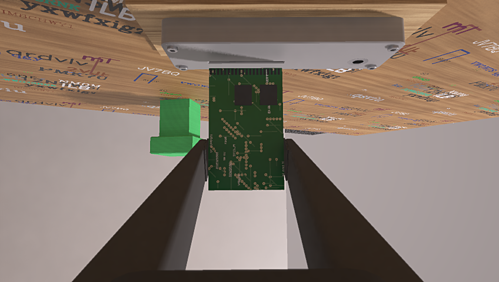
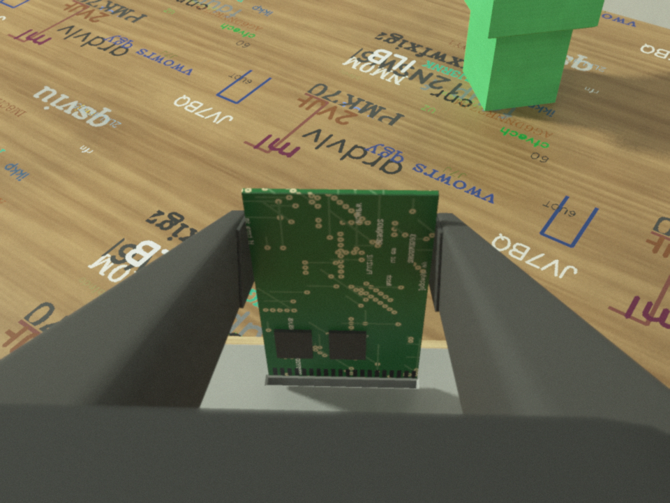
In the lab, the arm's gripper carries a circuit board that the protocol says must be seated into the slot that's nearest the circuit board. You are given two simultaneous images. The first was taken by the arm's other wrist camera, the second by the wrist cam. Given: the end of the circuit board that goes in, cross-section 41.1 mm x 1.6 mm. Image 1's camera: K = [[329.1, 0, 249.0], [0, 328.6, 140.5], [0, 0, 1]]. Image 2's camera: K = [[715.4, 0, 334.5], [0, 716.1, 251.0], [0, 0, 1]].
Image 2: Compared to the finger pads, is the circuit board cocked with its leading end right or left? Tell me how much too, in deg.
0.0°
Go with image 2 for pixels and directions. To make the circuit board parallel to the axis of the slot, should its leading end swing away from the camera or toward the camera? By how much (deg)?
0.0°
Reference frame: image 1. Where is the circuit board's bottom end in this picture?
(245, 68)
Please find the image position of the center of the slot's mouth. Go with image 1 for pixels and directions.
(246, 62)
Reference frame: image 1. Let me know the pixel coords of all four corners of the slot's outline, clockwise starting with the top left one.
(208, 61), (283, 61), (283, 62), (209, 63)
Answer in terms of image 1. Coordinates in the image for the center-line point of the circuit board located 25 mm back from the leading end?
(245, 111)
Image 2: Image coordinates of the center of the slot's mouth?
(341, 381)
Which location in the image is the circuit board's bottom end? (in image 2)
(342, 374)
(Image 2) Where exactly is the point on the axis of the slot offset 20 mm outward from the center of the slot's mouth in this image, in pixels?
(341, 339)
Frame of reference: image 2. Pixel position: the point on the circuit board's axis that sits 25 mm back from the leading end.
(341, 319)
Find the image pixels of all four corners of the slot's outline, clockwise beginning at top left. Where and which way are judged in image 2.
(267, 376), (416, 379), (417, 387), (266, 383)
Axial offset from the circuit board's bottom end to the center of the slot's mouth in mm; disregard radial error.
3.6 mm
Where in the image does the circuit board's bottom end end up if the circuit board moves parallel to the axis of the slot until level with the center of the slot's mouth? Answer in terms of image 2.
(342, 382)
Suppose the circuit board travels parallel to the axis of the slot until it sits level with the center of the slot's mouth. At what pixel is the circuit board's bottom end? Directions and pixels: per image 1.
(245, 62)
